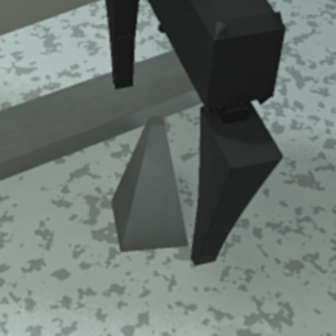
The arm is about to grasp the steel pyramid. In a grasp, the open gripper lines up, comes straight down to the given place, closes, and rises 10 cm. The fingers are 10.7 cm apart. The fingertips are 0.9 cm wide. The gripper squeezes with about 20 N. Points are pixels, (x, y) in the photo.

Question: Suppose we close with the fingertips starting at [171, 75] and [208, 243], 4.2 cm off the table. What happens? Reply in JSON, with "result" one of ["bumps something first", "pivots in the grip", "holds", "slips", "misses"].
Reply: {"result": "misses"}
